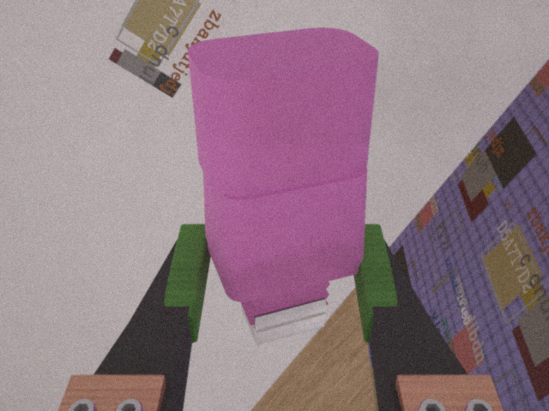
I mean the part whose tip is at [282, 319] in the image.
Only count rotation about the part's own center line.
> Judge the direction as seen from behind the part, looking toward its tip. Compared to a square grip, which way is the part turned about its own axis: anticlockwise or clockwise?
Anticlockwise
